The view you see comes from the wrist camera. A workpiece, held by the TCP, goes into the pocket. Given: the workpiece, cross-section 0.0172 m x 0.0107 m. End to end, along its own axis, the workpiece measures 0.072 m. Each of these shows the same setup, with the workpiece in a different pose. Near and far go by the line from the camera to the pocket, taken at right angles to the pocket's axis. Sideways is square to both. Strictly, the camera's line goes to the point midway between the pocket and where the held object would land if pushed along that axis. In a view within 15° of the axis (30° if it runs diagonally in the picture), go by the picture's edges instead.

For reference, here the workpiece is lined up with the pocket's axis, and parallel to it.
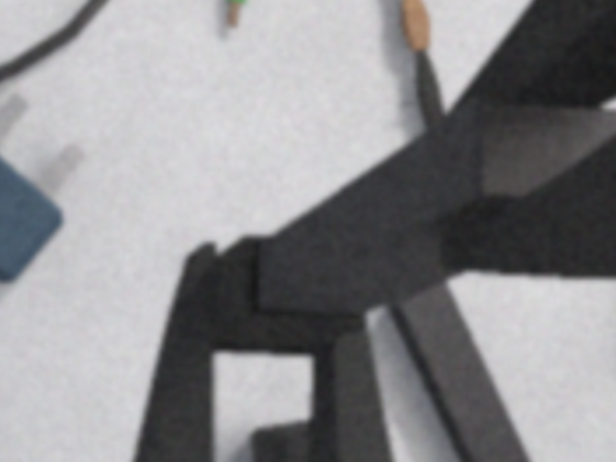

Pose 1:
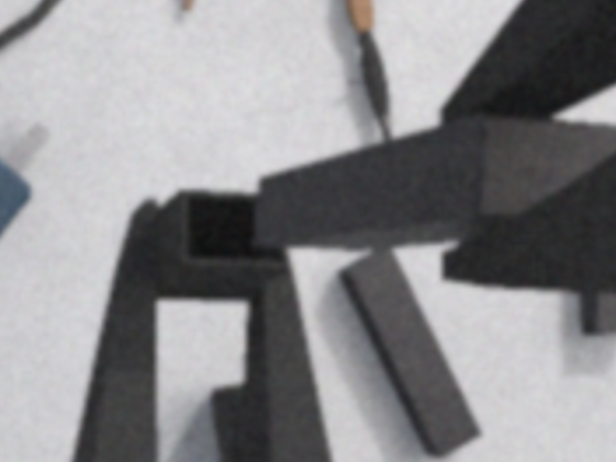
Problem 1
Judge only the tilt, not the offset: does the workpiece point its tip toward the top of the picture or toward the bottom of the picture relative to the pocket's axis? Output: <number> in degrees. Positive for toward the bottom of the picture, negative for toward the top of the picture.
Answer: -9.6
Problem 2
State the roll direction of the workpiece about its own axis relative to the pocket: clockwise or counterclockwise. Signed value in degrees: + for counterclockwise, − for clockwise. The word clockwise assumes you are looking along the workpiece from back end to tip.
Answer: -0.9
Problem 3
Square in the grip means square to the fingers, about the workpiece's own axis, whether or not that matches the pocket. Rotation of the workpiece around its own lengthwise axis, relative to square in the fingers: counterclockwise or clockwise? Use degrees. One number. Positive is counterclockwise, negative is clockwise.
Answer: 0.0
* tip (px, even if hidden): [306, 215]
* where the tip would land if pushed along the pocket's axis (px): [253, 249]

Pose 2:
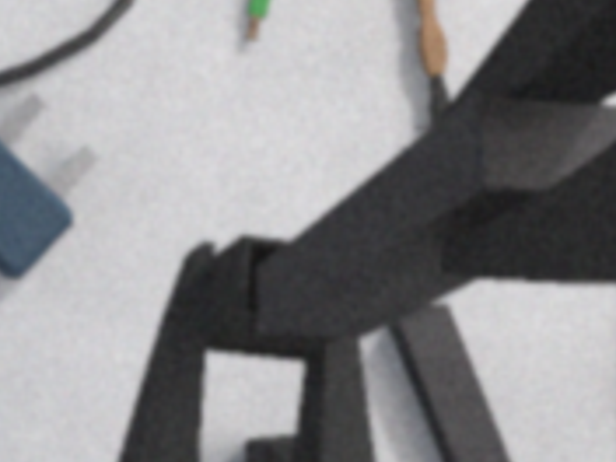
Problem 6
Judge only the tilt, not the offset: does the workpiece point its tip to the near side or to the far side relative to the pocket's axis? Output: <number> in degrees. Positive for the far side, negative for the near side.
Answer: -1.9
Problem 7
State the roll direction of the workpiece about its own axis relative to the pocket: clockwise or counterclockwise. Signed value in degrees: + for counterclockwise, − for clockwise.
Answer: 3.6
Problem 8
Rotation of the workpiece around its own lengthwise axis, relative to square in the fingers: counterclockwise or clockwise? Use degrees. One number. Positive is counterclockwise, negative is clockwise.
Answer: 0.0
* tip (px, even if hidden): [309, 303]
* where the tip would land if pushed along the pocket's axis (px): [297, 308]

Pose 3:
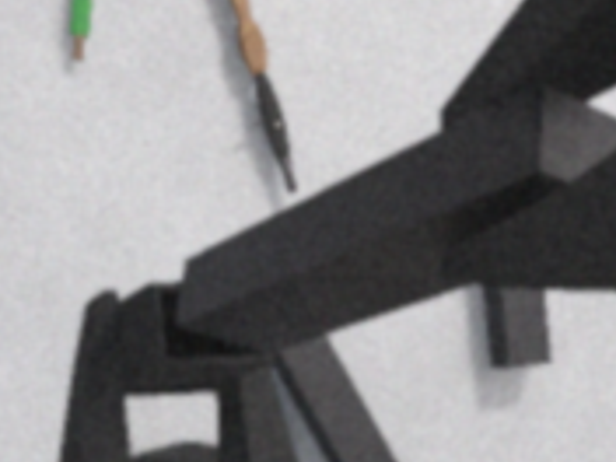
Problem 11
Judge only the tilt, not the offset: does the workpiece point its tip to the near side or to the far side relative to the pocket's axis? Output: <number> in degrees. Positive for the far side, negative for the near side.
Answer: -9.6
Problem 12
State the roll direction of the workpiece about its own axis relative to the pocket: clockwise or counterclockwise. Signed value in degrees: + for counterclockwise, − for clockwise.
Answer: -15.5
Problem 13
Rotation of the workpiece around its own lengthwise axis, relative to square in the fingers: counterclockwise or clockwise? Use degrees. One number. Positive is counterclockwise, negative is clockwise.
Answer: -10.6
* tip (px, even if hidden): [225, 307]
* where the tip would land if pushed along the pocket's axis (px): [202, 318]
